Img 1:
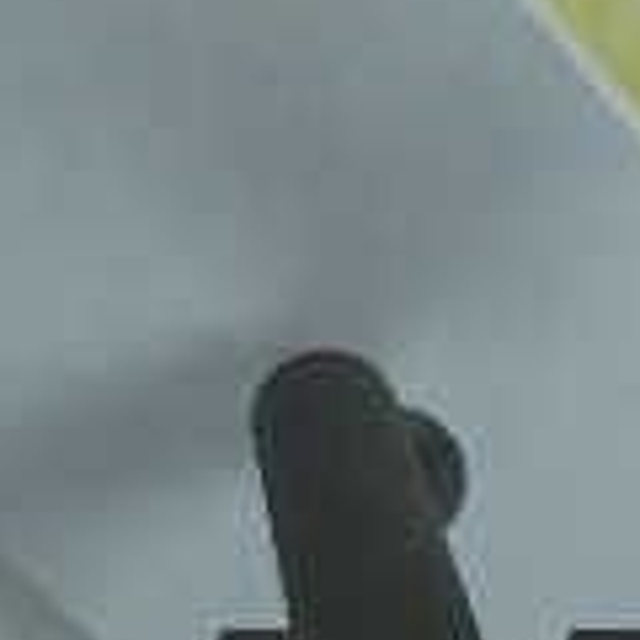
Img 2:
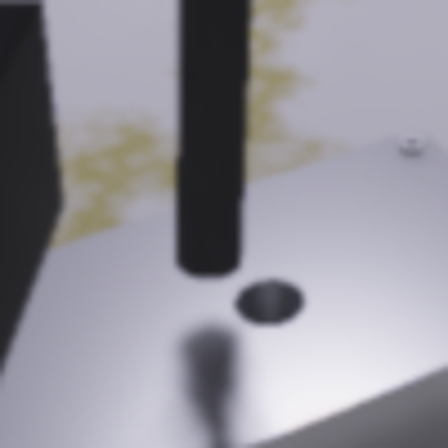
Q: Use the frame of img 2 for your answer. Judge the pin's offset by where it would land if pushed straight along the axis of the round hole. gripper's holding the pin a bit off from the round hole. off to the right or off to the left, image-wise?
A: to the left
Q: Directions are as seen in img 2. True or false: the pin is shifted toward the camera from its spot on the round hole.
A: True
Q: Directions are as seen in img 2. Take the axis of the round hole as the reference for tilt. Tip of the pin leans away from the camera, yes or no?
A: No
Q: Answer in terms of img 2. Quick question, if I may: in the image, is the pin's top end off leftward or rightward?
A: It is off 5° rightward.
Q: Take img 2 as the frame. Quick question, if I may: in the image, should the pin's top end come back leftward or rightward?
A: It should come back 5° leftward.
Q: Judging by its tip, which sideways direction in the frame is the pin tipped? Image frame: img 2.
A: Left
